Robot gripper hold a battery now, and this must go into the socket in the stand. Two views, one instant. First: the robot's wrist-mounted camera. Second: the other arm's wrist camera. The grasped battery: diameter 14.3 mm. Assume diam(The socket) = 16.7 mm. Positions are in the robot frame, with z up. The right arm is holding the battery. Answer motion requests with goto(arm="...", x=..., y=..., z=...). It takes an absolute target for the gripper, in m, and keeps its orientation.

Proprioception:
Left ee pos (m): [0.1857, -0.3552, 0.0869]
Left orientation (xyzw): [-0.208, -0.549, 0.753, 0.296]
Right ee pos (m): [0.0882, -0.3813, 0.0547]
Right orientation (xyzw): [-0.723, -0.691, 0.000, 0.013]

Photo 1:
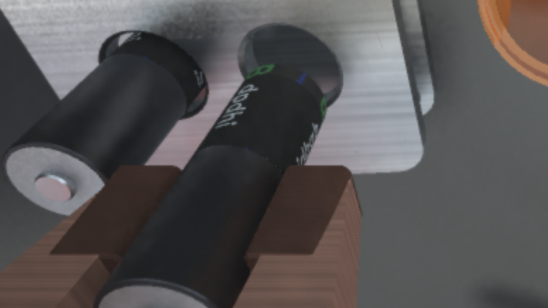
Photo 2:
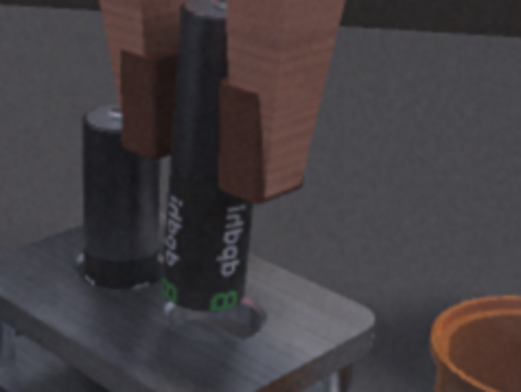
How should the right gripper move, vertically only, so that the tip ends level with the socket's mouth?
goto(arm="right", x=0.0882, y=-0.3813, z=0.0494)
